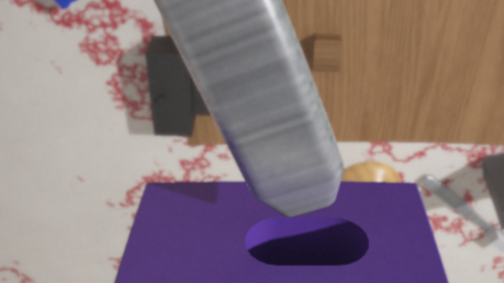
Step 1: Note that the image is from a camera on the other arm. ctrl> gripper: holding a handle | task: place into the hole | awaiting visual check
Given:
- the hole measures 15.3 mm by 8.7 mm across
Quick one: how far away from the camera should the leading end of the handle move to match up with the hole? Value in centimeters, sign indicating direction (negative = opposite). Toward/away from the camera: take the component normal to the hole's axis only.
-0.17
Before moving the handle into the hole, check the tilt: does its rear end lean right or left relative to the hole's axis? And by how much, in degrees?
21° left
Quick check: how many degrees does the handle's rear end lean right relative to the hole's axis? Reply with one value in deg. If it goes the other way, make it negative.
-21
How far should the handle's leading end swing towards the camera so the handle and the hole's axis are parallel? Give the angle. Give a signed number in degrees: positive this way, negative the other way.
-2
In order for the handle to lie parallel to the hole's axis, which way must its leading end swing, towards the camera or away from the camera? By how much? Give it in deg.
2° away
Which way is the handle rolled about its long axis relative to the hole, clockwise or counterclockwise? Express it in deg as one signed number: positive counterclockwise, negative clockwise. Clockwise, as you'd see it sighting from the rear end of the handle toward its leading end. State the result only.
0
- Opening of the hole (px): (307, 240)
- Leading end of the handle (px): (308, 204)
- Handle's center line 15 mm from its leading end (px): (261, 96)
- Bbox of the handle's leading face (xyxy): [282, 192, 335, 217]
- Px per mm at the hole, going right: 8.1
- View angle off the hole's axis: 47°
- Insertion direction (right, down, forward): [0.00, 0.72, 0.70]
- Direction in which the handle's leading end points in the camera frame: [0.35, 0.71, 0.61]
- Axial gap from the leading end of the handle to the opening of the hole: 0.43 cm
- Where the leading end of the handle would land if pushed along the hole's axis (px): (307, 231)
